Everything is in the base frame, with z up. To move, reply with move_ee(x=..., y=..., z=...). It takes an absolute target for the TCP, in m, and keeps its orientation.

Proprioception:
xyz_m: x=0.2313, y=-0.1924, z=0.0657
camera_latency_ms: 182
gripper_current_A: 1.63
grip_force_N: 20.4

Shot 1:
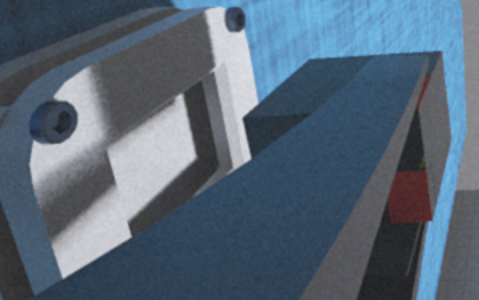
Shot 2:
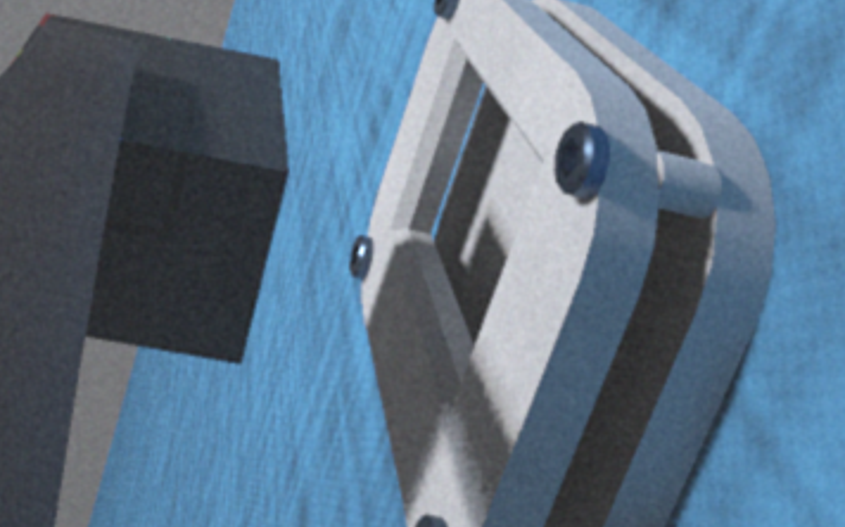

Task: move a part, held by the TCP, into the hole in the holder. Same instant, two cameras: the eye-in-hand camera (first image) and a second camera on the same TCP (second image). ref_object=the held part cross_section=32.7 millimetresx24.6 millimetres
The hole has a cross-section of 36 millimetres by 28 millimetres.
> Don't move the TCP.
move_ee(x=0.2313, y=-0.1924, z=0.0657)
